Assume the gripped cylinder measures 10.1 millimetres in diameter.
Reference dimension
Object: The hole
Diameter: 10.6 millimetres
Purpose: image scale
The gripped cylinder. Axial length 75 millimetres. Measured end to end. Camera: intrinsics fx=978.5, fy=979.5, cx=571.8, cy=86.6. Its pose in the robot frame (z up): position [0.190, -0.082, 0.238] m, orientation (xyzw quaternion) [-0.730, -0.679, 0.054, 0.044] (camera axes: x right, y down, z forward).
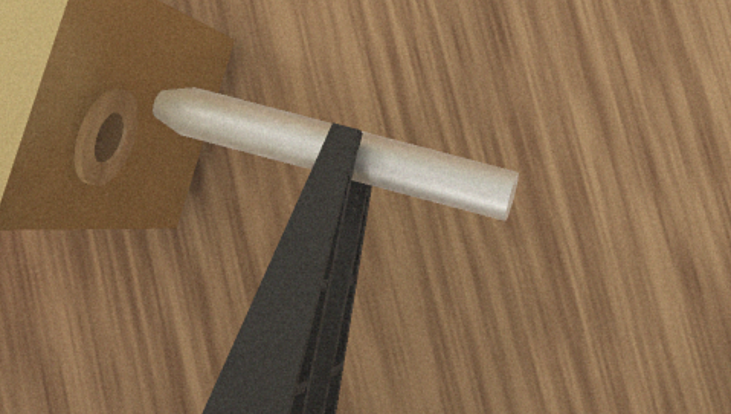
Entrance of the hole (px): (111, 138)
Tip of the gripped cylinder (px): (160, 103)
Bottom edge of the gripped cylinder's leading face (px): (156, 117)
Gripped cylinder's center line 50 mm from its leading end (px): (391, 164)
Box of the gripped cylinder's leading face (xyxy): [152, 90, 167, 117]
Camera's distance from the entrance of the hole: 22.4 cm
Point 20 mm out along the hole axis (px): (202, 162)
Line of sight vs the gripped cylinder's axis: 65 deg
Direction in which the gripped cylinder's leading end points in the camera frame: [-0.97, -0.25, 0.06]
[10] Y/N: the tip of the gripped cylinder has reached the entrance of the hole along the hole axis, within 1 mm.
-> No
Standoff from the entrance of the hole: 8.3 mm
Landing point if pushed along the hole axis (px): (122, 93)
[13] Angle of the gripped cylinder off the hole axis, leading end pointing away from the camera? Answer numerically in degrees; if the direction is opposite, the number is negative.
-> 0
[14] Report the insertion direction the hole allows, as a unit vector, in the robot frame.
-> [-0.32, -0.95, 0.00]
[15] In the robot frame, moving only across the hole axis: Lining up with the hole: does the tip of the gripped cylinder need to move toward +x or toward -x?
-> +x
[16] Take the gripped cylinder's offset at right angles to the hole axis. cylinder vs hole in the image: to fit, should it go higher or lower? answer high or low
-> low
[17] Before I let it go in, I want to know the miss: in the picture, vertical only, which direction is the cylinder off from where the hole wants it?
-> Up
